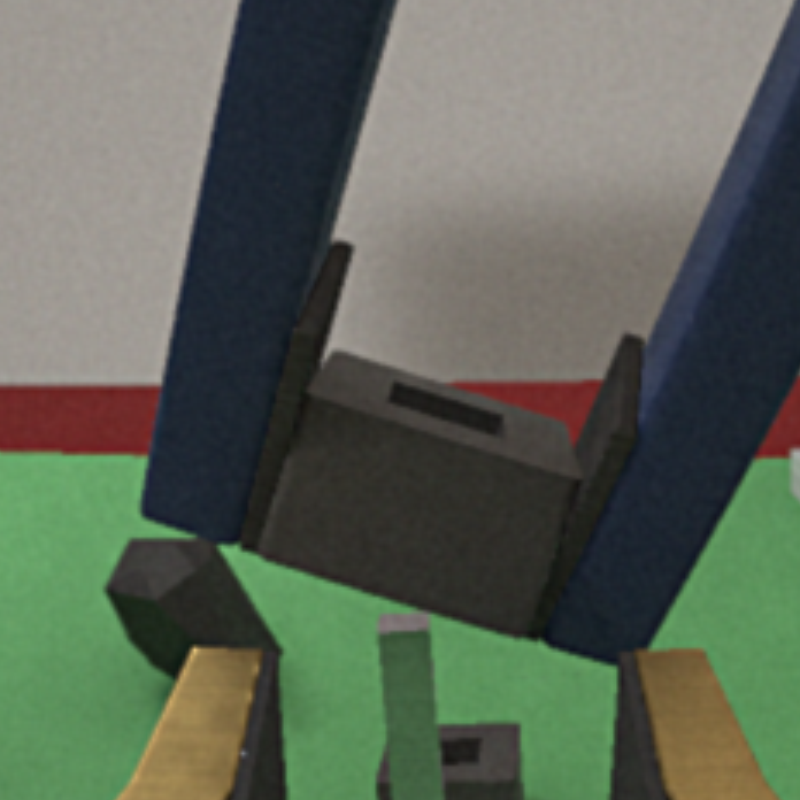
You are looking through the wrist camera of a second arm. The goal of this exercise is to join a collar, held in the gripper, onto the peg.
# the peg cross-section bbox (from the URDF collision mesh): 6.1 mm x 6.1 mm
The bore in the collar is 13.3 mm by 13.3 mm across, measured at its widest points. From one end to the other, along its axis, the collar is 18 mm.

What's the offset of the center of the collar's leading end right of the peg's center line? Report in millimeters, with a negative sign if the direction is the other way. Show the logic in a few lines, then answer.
Leading end at x=397, y=559, peg at x=404, y=622
Gap along the axis ≈ 9.2 mm
Pushed straight on, it lands at x=403, y=634
Its miss has a component of 1.3 px left
Scale that way ≈ 8.57 px/mm
Offset = 1.3 / 8.57 = 0.2 mm
Answer: -0.2
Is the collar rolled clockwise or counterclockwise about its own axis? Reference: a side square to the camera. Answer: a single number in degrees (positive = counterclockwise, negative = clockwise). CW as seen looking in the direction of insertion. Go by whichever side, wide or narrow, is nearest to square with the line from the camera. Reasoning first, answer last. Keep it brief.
Across its leading end, its midline runs from x=273, y=520 to x=521, y=597
Square to the camera, that would run from x=274, y=518 to x=521, y=599
So it's rolled about 3° counterclockwise
Answer: 3
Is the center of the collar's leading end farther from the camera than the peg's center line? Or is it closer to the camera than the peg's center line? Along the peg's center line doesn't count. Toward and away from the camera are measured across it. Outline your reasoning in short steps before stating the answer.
Leading end at x=397, y=559, peg at x=404, y=622
Gap along the axis ≈ 9.2 mm
Pushed straight on, it lands at x=403, y=634
Its miss has a component of 12.5 px closer to the camera
Scale that way ≈ 2.96 px/mm
Offset = 12.5 / 2.96 = 4.2 mm
Answer: Closer
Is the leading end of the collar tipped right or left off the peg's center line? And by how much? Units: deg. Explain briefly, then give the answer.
Leading end at x=397, y=559
10 mm back along its center line: x=424, y=479
If it were straight, that would be at x=391, y=475
The difference has a component of 33.0 px right
At about 8.92 px/mm, that's 33.0 / 8.92 = 3.7 mm
Its rear end leans asin(3.7 / 10) = 22° that way, so its leading end points left
Answer: Left, 22°
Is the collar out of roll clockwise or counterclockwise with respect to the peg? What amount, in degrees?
Clockwise, 2°
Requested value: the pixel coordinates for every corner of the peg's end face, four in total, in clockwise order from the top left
x=379, y=614, x=429, y=611, x=429, y=629, x=377, y=632
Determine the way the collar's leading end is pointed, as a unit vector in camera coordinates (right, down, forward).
[-0.31, 0.94, 0.12]
